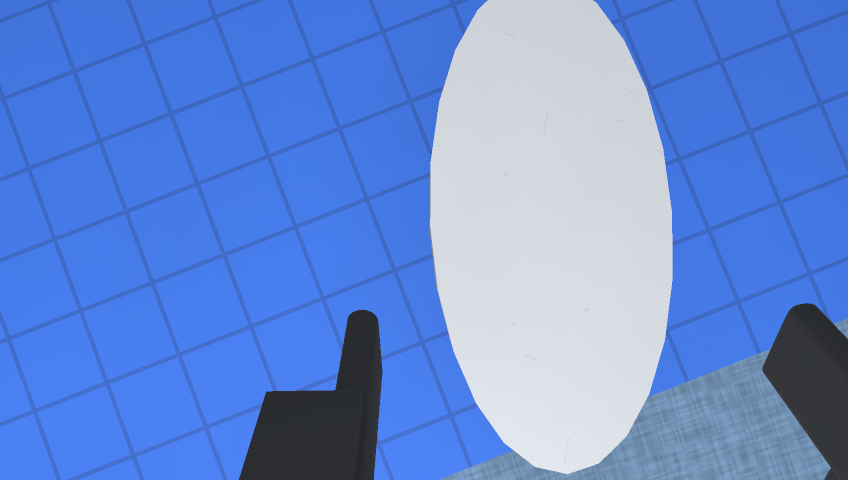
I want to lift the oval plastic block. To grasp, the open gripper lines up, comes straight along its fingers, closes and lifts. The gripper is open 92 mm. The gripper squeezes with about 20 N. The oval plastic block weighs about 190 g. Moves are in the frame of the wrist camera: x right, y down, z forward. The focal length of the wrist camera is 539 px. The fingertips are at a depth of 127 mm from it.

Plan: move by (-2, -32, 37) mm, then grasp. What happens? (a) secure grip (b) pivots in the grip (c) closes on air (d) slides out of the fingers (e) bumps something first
a

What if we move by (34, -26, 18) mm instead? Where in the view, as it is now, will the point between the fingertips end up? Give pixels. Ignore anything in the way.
(684, 232)

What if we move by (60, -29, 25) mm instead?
(761, 222)

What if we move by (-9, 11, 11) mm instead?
(529, 373)
